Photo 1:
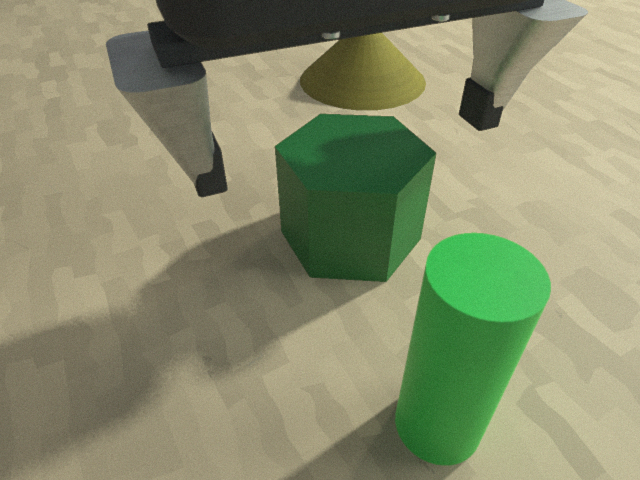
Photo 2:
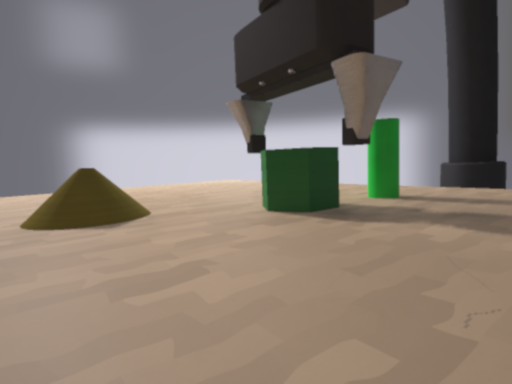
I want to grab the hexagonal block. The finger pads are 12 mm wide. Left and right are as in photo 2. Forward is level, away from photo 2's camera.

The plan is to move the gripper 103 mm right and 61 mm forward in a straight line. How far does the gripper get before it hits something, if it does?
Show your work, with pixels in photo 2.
Path of the gripper's tip: [296, 149] to [399, 147]
Height above the table: 42 mm to 42 mm
Nothing is in the way.
Answer: All the way
